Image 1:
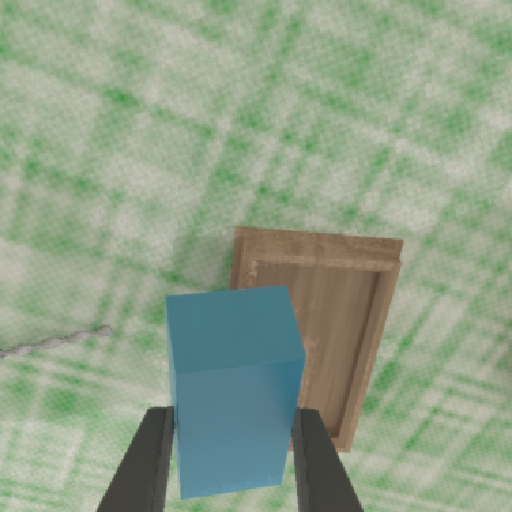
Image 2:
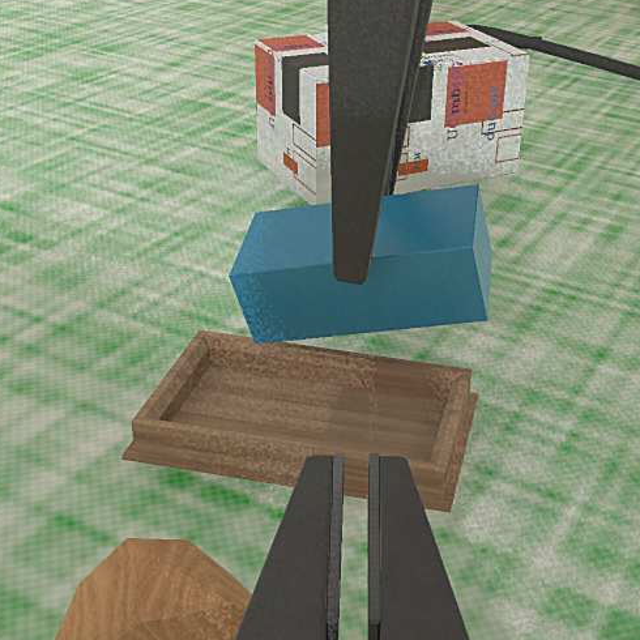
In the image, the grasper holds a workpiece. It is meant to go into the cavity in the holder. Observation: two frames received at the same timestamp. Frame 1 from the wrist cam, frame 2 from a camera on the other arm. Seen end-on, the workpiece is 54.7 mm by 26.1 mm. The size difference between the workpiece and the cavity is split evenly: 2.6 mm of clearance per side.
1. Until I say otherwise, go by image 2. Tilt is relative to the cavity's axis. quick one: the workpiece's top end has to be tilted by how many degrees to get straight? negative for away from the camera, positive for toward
-6°
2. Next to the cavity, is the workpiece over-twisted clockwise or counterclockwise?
counterclockwise
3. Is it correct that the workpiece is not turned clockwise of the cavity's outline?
Yes
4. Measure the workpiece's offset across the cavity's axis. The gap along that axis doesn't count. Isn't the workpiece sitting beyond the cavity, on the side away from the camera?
Yes
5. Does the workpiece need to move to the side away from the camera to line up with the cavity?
No
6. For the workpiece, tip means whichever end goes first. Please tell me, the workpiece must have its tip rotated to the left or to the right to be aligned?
To the left.
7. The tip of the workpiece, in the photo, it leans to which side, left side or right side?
right
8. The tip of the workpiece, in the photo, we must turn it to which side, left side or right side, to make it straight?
left
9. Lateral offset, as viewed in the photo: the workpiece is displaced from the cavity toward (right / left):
Right
